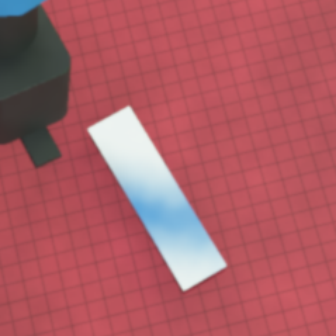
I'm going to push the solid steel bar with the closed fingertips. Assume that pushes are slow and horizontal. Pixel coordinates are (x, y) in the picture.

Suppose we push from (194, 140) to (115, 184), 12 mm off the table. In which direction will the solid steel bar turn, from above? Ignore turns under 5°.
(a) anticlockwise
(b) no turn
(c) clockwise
a

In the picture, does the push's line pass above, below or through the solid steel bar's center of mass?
Above it

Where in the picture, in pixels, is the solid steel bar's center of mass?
(155, 199)
